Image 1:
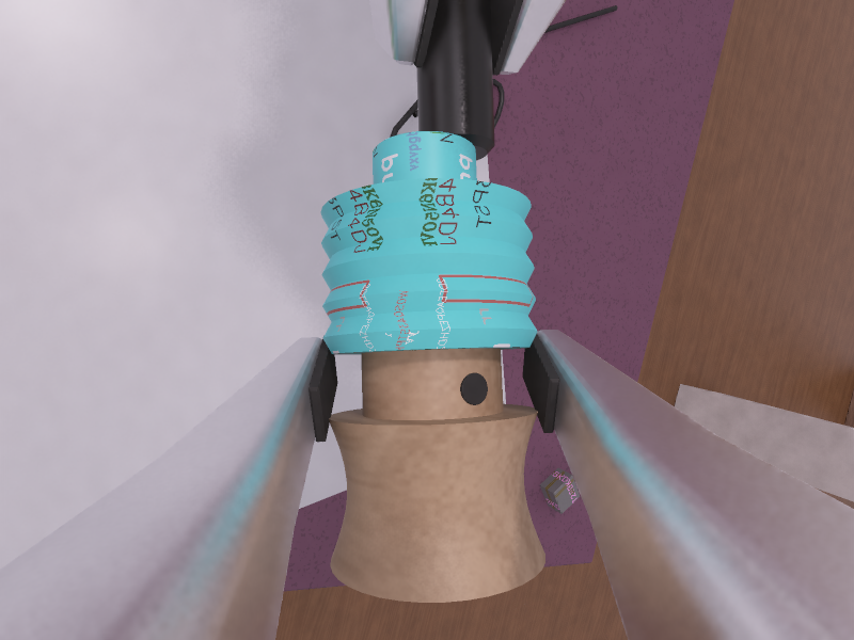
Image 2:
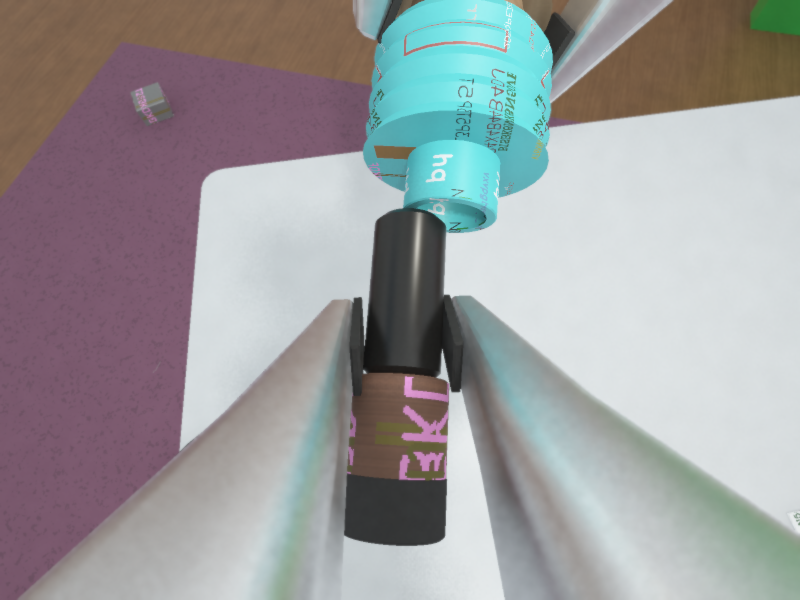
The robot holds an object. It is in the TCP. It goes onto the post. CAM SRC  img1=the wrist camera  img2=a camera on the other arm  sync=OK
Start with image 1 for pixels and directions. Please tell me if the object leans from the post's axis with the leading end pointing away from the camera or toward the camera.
away
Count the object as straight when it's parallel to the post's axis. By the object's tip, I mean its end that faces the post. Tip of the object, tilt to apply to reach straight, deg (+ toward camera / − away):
5°
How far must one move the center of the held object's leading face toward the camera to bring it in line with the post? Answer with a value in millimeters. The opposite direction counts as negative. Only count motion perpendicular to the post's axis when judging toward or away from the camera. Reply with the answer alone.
-5.3
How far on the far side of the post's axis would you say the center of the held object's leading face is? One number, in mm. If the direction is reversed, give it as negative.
-5.3
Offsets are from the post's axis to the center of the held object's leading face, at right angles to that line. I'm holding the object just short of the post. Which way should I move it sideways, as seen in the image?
Right.
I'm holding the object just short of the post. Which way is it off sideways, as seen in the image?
Left.
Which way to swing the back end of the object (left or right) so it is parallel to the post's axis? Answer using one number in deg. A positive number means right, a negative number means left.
0
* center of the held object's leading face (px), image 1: (423,153)
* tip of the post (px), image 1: (457,154)
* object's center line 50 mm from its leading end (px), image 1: (432,387)
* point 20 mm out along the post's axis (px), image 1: (459,243)
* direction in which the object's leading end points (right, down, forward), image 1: [-0.03, -1.00, 0.08]
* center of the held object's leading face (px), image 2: (449,217)
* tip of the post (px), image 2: (410,221)
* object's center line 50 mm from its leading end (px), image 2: (464,33)
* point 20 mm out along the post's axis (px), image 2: (415,147)
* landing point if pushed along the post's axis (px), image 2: (449,221)
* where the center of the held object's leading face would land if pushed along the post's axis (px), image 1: (423,148)
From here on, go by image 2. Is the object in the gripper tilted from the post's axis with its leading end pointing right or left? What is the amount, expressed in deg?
left, 2°
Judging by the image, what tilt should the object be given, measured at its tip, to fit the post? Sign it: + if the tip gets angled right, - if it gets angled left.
2°
